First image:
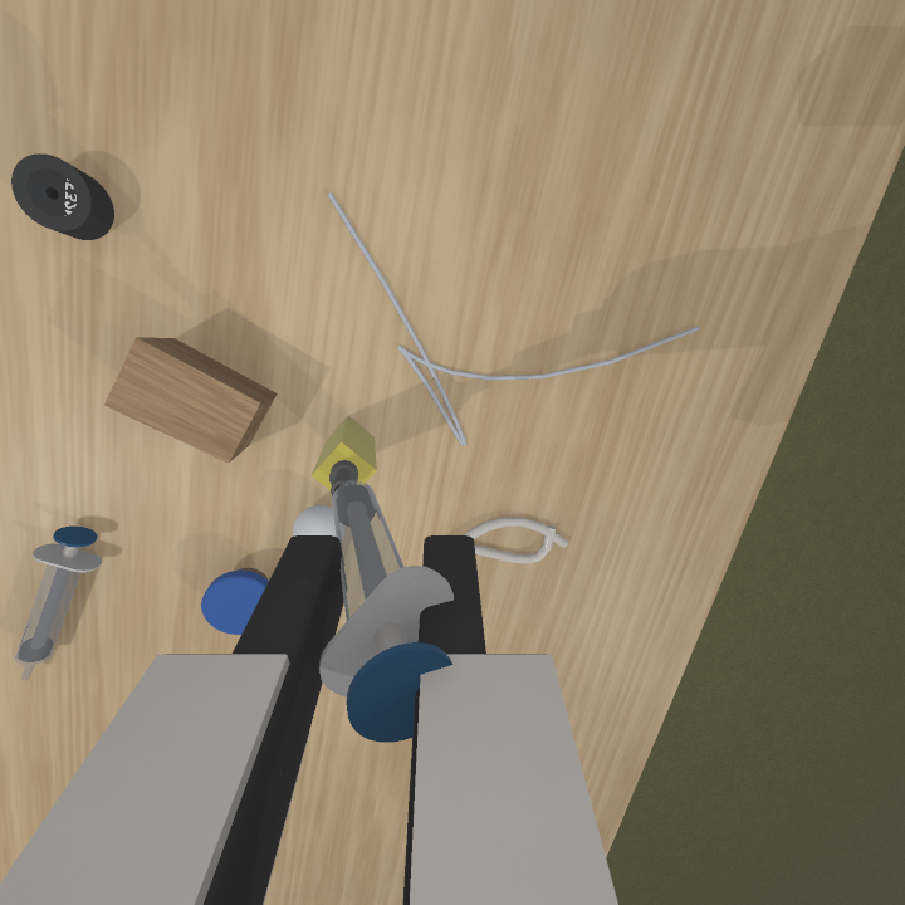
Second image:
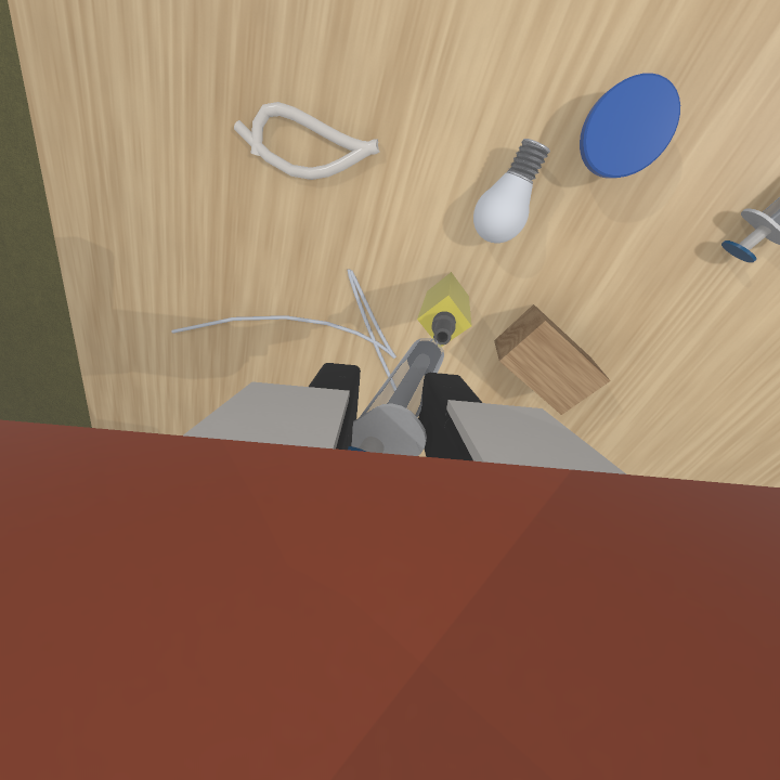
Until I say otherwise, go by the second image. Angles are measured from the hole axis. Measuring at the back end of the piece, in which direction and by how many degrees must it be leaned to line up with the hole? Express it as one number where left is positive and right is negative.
-7°
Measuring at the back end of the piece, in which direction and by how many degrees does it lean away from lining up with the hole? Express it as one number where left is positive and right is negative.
+7°
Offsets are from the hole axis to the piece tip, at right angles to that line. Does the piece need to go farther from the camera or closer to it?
Closer to the camera, by 3 mm.
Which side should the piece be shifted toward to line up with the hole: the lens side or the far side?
the lens side
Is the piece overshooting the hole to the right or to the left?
left
